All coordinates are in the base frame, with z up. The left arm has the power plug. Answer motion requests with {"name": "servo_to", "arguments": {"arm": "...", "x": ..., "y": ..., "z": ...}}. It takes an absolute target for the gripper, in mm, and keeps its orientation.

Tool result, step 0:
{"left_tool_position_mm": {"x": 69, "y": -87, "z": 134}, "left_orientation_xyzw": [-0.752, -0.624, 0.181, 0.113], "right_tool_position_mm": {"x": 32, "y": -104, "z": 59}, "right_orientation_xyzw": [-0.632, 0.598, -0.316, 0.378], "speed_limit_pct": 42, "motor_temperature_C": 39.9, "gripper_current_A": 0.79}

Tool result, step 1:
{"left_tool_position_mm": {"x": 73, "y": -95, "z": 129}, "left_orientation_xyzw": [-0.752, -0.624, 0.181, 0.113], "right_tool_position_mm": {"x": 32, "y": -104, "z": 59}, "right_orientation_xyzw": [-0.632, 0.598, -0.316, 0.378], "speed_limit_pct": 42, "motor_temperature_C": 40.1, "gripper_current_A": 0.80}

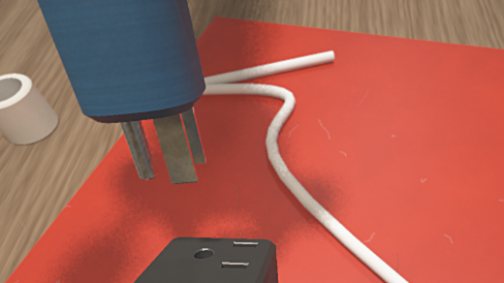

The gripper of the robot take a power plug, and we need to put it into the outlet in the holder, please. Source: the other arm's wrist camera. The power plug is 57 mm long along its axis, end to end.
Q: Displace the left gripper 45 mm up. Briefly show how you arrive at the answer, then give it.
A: Now at {"x": 73, "y": -95, "z": 129}
Move by {"x": 0, "y": 0, "z": 45}
x: 73 + 0 = 73
y: -95 + 0 = -95
z: 129 + 45 = 174
Answer: {"name": "servo_to", "arguments": {"arm": "left", "x": 73, "y": -95, "z": 174}}
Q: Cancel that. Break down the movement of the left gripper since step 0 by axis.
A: {"x": 4, "y": -8, "z": -5}
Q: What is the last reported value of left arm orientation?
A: [-0.752, -0.624, 0.181, 0.113]
